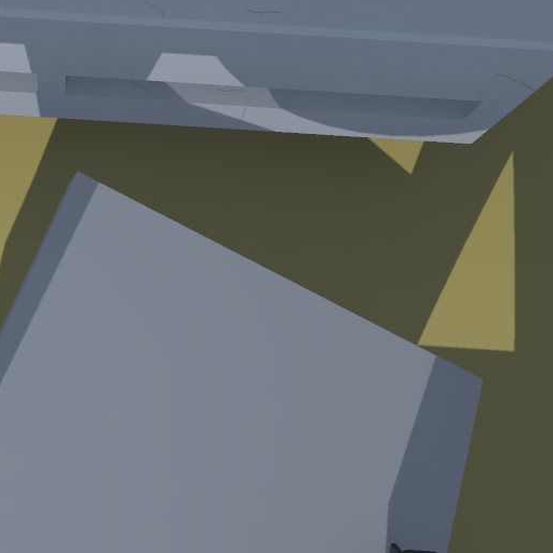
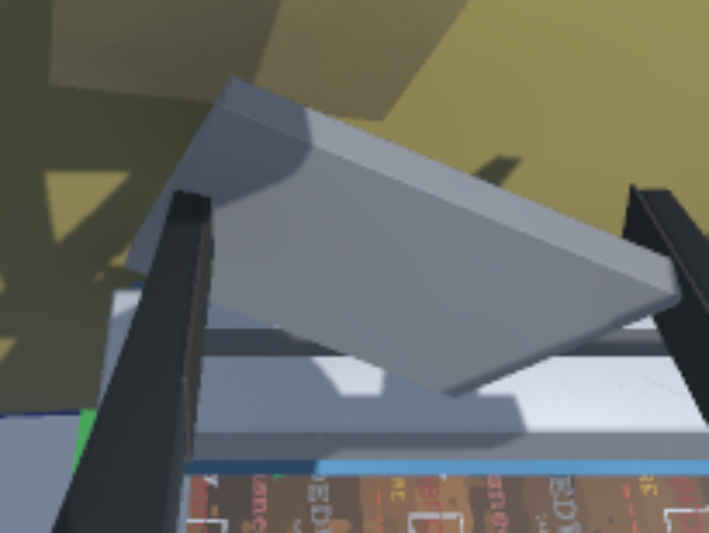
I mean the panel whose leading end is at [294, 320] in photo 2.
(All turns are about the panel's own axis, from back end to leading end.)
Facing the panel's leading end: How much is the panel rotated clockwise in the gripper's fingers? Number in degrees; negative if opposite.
-14.5
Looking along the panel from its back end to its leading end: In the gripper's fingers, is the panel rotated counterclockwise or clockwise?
clockwise
